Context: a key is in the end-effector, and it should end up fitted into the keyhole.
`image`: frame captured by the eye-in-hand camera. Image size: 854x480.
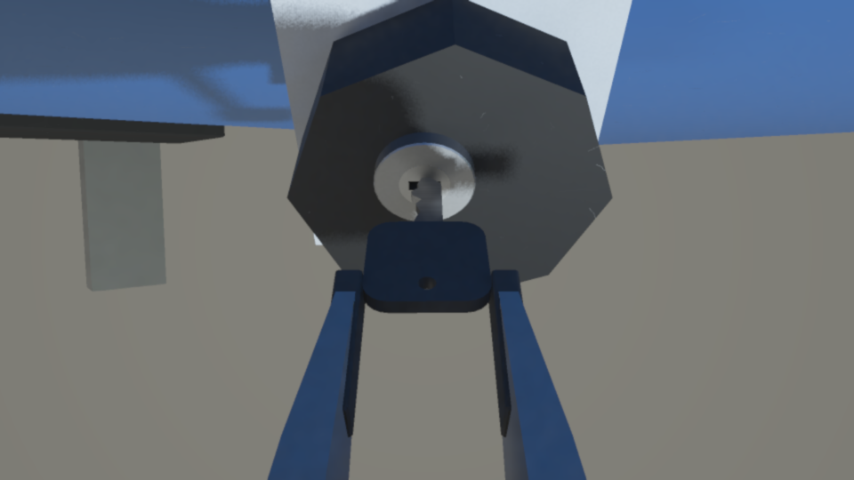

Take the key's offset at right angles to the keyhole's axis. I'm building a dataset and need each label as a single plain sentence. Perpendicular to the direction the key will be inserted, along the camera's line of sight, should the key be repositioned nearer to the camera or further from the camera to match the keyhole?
It should be repositioned further from the camera.
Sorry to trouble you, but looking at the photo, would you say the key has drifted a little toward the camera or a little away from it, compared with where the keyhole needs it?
toward
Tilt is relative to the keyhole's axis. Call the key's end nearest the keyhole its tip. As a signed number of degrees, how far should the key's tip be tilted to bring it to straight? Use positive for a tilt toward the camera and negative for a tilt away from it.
+6°
